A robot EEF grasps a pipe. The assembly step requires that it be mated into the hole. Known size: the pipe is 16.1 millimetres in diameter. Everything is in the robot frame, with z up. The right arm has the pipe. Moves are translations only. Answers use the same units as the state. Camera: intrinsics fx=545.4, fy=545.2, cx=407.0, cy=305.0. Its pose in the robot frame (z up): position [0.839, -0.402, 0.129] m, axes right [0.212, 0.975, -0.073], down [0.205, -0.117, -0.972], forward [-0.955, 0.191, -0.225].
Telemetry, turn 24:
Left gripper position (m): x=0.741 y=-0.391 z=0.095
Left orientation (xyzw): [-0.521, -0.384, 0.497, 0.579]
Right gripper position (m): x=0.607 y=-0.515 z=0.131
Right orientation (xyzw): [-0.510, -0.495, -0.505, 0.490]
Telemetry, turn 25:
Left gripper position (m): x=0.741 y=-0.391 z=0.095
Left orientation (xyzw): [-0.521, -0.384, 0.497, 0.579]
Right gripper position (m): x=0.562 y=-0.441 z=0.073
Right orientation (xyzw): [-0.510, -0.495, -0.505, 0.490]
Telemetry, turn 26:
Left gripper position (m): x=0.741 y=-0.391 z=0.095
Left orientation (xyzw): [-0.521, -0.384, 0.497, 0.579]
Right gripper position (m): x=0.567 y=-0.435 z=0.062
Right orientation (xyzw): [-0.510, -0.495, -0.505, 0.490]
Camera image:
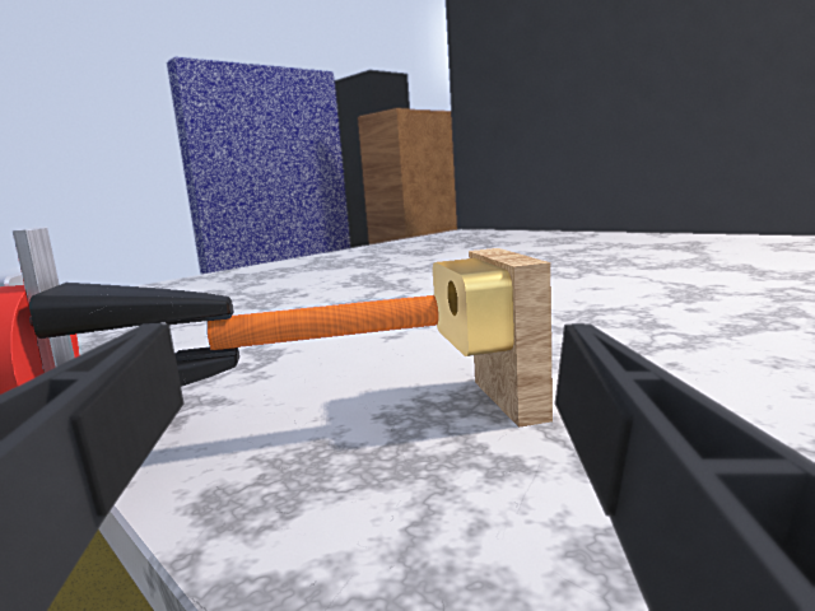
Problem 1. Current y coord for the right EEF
-0.435
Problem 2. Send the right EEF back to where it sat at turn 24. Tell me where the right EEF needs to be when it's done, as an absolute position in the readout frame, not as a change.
x=0.607 y=-0.515 z=0.131
